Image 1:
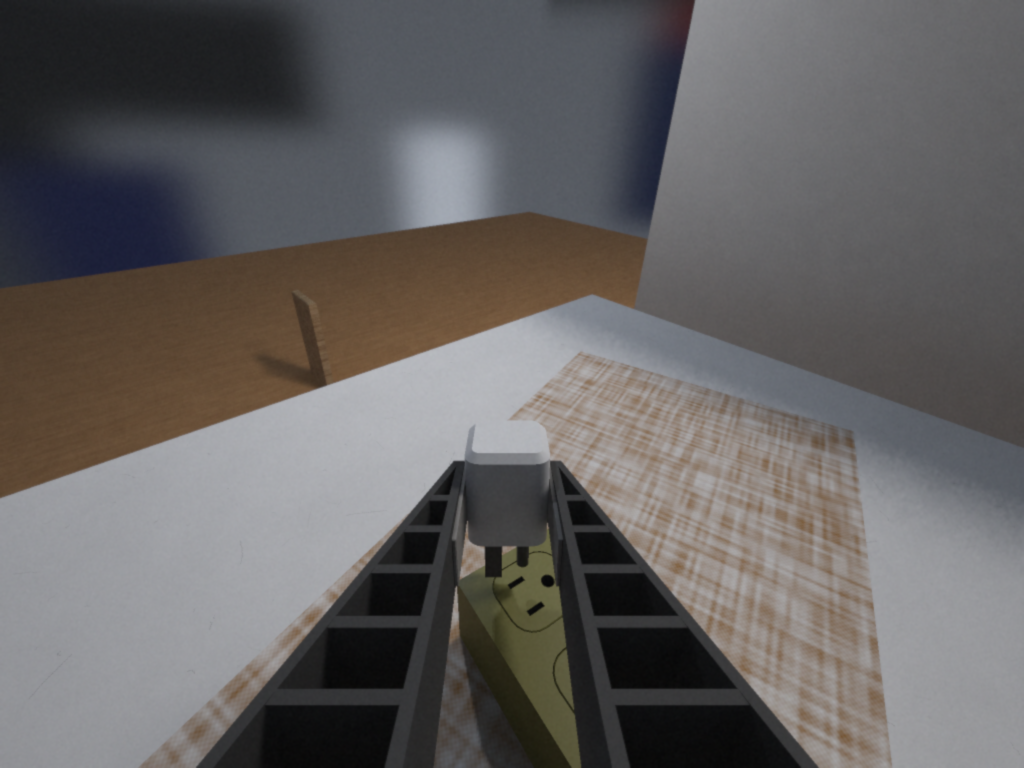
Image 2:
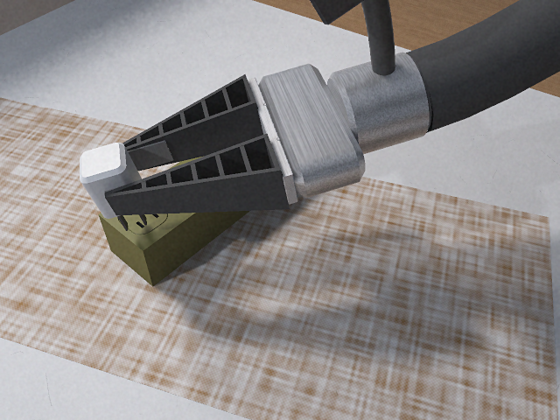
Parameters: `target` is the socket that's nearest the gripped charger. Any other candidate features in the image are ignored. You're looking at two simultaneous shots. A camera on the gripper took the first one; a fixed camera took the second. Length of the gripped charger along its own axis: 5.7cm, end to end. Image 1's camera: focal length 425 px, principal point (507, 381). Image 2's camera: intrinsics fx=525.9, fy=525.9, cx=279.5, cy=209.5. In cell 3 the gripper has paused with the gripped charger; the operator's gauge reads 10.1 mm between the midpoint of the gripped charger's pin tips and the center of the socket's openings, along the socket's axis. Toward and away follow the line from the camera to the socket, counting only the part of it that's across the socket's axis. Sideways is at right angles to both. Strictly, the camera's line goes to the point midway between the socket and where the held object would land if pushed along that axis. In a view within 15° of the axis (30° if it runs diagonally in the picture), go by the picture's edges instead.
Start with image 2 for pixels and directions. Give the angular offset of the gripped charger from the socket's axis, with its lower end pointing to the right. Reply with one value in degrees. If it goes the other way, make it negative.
10
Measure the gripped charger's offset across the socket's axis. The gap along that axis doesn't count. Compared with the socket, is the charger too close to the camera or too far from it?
Too close
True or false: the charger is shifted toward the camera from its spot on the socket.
True
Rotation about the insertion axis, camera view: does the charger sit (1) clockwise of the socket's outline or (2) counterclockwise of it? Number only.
1
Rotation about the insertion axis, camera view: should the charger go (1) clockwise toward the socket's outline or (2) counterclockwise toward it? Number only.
2
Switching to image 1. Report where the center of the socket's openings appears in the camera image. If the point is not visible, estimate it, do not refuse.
(536, 588)
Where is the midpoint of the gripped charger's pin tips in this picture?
(507, 563)
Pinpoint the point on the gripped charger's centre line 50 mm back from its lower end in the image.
(507, 452)
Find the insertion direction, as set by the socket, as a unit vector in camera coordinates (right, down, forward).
[-0.03, 0.85, 0.53]
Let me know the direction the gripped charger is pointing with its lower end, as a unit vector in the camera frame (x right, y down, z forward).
[0.00, 0.93, 0.37]
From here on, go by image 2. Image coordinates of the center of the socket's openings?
(142, 216)
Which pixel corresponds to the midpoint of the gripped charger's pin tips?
(135, 219)
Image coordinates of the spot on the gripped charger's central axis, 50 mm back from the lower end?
(105, 167)
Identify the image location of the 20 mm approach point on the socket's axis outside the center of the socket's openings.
(137, 195)
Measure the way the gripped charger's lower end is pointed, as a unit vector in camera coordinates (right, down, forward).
[0.15, 0.63, 0.76]
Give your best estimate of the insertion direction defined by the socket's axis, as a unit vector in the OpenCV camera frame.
[-0.01, 0.69, 0.72]
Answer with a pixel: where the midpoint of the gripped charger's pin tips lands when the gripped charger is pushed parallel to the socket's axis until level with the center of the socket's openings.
(138, 229)
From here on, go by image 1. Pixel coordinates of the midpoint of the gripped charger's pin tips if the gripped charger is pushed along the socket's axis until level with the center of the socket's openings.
(506, 579)
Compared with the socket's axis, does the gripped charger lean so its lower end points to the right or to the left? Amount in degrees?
right, 3°
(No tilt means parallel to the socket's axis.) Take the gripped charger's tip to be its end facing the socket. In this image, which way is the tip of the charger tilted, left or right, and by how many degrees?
Right, 3 degrees
